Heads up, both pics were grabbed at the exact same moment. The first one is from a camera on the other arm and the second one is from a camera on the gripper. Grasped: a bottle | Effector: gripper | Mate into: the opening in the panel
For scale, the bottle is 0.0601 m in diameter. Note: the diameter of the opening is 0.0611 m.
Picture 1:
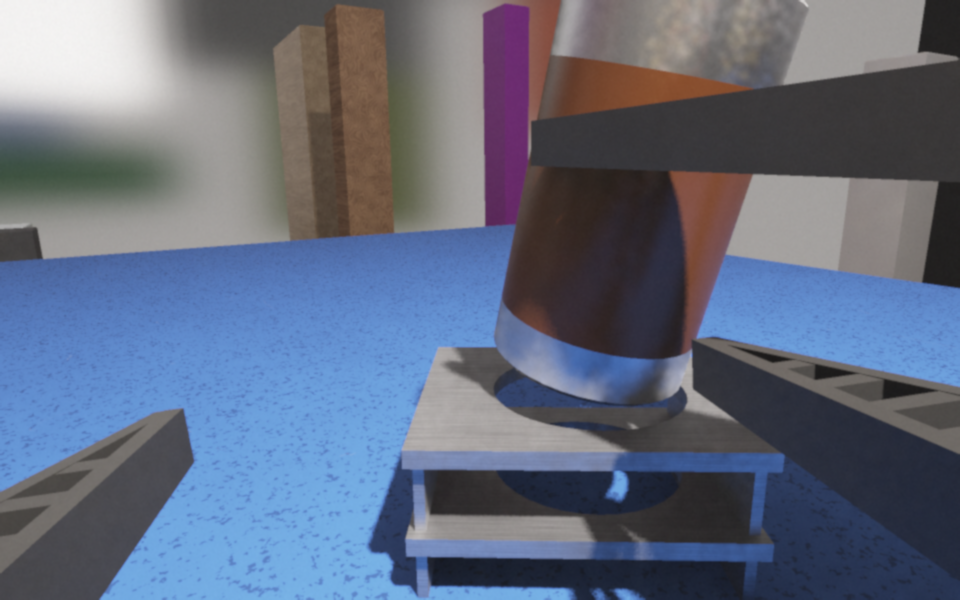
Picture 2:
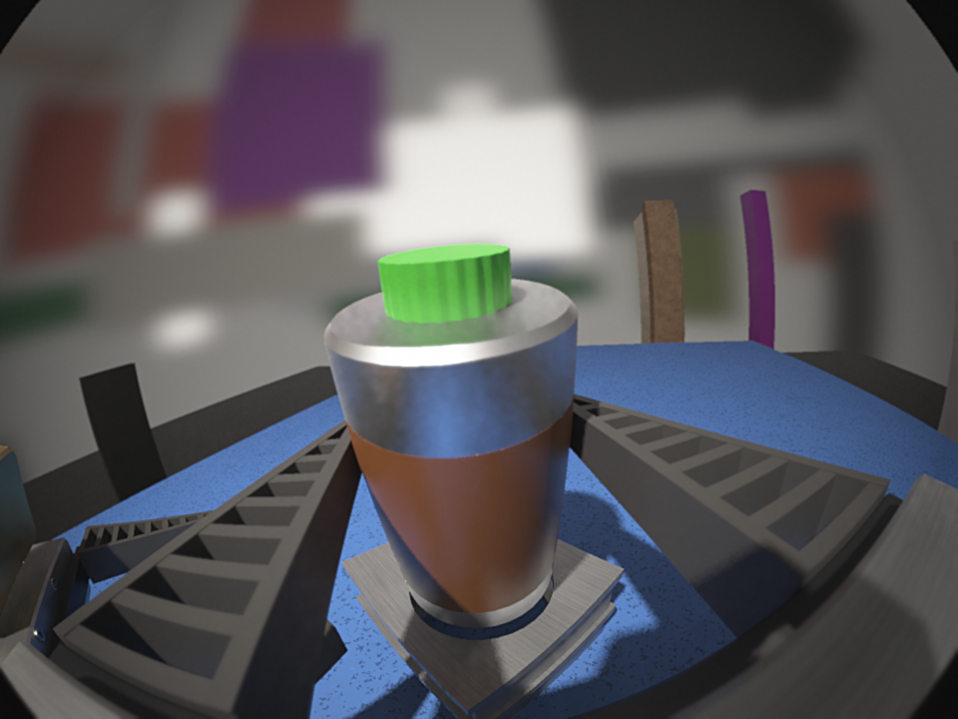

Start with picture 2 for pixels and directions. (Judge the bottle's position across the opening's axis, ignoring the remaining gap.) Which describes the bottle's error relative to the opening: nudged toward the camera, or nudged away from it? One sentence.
It's nudged away from the camera.

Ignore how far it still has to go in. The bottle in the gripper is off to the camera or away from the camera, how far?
Away from the camera, 1.5 mm.

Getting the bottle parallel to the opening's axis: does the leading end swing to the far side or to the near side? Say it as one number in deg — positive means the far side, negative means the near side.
-13.5

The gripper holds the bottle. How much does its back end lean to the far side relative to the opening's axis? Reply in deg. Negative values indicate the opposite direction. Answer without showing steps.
-13.5

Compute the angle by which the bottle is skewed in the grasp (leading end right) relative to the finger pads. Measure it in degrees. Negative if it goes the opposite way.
0.9

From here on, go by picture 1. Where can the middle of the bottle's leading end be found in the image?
(584, 357)

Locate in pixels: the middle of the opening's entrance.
(587, 388)

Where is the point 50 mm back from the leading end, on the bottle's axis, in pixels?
(625, 205)

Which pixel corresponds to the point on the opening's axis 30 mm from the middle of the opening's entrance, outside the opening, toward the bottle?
(590, 298)

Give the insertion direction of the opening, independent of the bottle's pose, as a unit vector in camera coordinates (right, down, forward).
[0.01, 0.97, 0.23]

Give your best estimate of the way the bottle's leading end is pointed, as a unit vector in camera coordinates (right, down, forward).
[-0.17, 0.92, 0.36]

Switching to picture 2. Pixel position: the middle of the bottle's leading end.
(478, 564)

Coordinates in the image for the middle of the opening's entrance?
(481, 582)

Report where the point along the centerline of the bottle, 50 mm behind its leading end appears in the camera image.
(468, 481)

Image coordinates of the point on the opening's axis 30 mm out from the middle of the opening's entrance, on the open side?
(474, 531)

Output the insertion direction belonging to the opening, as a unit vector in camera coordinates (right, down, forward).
[0.09, 0.98, 0.19]

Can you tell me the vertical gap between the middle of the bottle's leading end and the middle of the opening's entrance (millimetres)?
10.2 mm

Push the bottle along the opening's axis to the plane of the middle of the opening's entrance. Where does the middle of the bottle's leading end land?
(480, 580)

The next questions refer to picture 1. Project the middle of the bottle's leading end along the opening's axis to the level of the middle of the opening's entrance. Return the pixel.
(583, 387)
